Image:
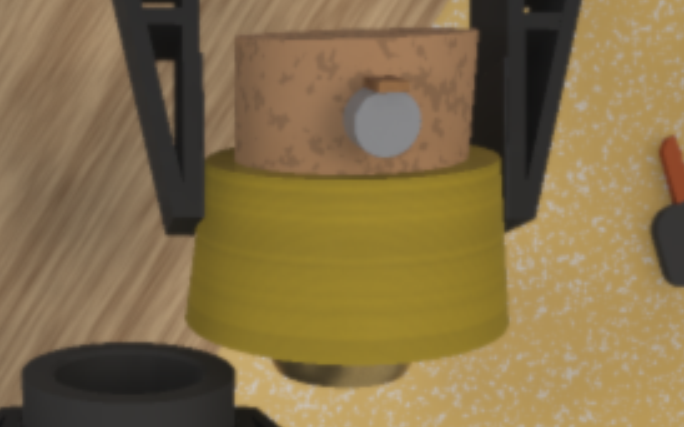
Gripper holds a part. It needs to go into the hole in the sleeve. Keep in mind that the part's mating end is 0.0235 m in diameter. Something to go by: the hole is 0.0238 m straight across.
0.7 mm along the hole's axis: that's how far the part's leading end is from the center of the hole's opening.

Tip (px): (340, 365)
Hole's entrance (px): (128, 369)
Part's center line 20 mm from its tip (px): (345, 240)
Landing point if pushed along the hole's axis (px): (340, 370)
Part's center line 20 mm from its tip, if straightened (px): (348, 239)
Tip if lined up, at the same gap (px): (128, 365)

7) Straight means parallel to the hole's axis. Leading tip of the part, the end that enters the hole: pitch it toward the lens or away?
Toward the lens

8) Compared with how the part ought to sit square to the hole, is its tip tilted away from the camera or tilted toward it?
Away from the camera

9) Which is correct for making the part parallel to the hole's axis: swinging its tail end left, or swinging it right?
Right
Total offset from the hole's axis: 34 mm
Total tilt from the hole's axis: 3°
